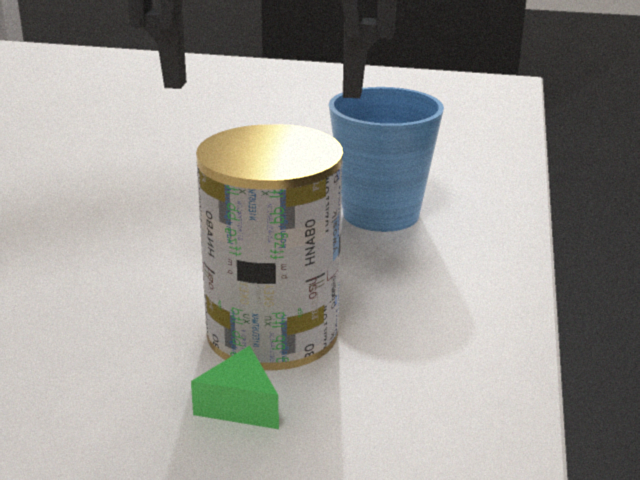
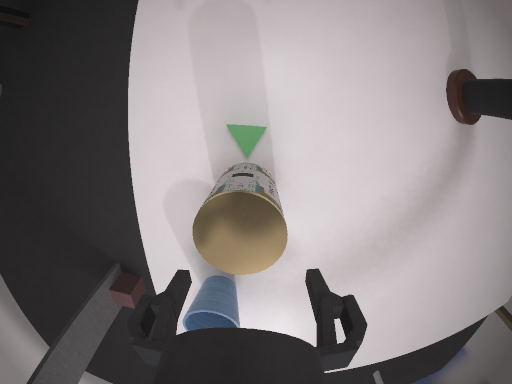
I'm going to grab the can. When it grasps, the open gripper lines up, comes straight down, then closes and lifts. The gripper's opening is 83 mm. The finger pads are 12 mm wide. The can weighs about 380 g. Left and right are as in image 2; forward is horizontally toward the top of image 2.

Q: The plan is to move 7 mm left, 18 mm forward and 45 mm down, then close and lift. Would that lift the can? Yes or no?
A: Yes

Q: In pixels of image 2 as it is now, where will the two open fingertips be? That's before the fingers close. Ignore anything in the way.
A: [193, 226] and [290, 225]

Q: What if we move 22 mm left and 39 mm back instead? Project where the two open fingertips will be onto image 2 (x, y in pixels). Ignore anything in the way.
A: [173, 307] and [272, 311]

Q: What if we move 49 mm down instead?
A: [204, 242] and [295, 241]
